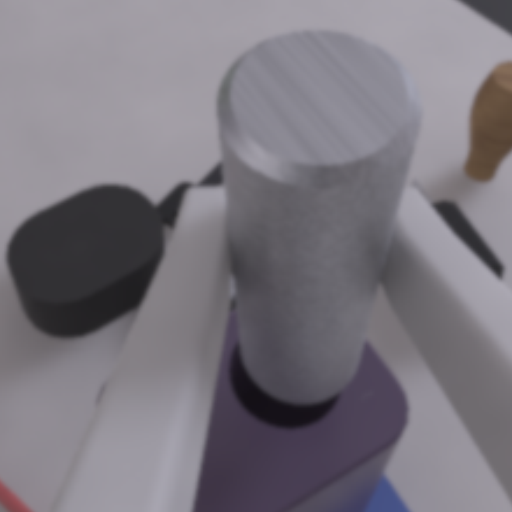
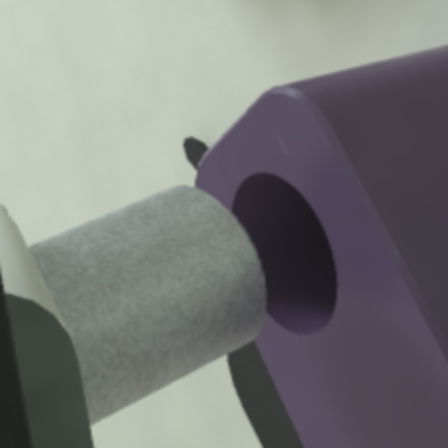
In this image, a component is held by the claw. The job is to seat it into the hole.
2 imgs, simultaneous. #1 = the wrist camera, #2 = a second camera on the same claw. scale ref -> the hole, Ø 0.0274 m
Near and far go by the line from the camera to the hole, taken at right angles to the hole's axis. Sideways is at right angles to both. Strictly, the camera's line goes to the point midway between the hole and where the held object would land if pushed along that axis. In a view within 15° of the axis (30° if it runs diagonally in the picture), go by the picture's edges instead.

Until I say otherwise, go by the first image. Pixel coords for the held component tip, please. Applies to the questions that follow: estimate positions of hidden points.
(299, 345)
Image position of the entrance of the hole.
(285, 371)
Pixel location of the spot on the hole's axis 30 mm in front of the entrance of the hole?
(296, 305)
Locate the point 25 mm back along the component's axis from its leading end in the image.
(303, 299)
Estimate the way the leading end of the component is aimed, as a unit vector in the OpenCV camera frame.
[0.07, 0.62, 0.78]
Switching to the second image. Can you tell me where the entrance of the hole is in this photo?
(280, 253)
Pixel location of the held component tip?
(213, 261)
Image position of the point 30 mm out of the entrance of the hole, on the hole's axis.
(126, 301)
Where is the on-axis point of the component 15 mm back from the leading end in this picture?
(142, 294)
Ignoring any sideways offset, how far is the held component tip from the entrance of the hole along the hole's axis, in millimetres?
13.3 mm
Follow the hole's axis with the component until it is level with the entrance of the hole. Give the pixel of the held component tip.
(279, 240)
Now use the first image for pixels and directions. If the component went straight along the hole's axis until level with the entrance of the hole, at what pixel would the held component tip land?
(294, 372)
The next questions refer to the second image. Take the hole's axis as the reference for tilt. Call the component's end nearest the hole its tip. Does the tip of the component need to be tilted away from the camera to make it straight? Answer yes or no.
no
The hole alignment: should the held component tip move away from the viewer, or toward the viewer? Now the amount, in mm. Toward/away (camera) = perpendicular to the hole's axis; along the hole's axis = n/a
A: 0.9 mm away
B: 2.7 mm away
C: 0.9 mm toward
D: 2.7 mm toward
A
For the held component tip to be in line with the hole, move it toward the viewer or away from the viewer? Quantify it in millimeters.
Away, 0.9 mm
